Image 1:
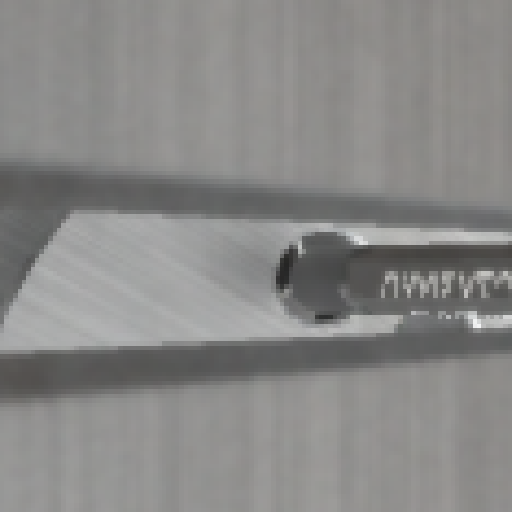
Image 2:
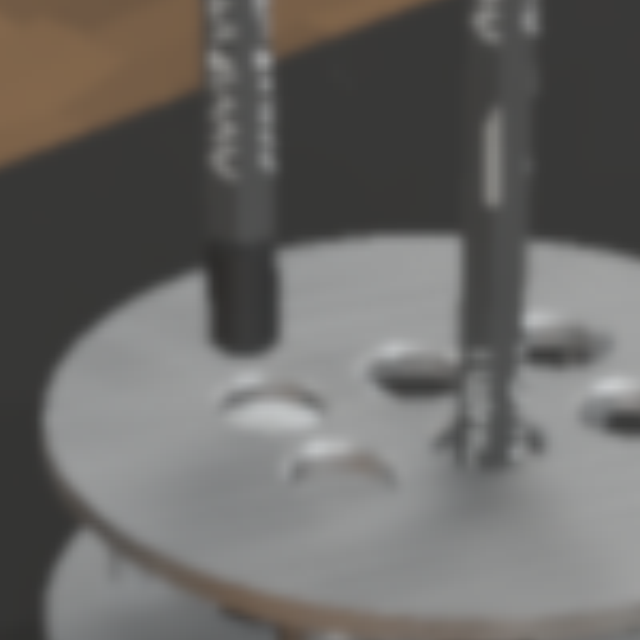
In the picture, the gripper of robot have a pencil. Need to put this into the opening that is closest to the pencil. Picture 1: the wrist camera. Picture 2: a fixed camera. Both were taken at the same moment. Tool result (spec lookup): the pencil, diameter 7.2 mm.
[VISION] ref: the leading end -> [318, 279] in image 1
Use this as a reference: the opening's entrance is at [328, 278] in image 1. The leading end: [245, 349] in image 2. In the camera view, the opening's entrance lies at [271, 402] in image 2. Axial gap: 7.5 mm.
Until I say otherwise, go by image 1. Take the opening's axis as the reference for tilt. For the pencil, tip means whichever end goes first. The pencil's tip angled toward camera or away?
toward
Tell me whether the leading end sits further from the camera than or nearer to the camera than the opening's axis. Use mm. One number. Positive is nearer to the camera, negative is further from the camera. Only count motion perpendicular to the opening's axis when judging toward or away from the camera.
+4
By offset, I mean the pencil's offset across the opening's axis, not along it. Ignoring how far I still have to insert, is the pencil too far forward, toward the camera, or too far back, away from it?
It's too far forward.
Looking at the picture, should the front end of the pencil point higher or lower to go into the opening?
higher
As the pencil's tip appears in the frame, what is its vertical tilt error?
Tip tilted down
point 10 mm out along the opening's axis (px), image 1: [366, 287]
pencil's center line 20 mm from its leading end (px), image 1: [420, 279]
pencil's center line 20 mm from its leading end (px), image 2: [239, 152]
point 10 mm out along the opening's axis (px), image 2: [272, 311]
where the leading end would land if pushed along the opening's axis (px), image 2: [244, 417]
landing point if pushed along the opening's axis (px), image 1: [290, 273]
